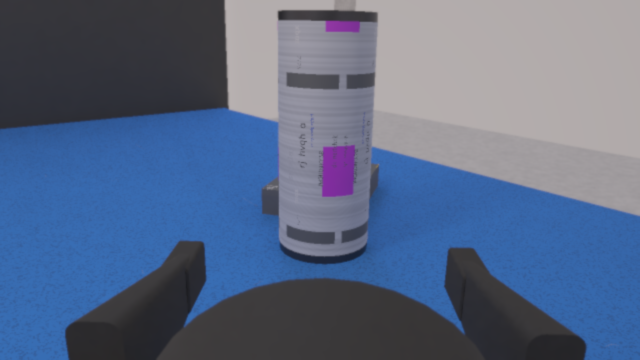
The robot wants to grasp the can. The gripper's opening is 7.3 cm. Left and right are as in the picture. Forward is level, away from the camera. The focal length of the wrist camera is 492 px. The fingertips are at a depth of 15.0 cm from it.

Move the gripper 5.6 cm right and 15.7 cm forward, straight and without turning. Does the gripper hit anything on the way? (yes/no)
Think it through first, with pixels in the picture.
Path of the gripper's tip: (325, 264) to (414, 148)
Height above the table: 5.7 cm to 5.7 cm
After 12.0 cm, a finger hits the can at (326, 178).
Answer: yes
